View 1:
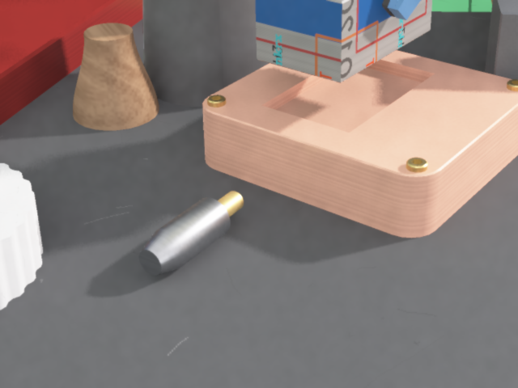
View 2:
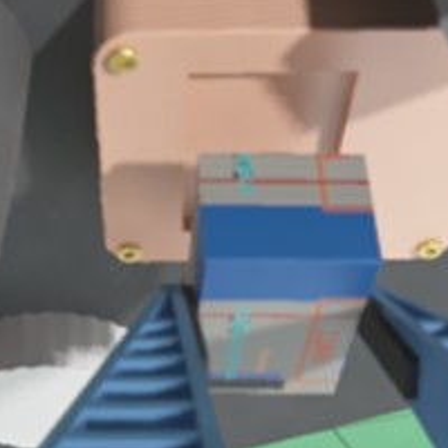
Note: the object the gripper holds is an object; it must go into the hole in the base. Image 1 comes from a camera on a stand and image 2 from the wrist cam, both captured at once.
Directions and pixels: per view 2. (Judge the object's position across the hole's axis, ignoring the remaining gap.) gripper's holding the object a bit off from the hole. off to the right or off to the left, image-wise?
to the left
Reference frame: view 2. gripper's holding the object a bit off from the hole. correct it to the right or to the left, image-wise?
to the right
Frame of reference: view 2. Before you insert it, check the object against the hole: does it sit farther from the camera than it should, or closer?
Farther
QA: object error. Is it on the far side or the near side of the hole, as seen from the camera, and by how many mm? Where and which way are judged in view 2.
Far side, 3 mm
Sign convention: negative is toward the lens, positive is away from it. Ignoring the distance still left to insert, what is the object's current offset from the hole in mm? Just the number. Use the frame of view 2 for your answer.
3
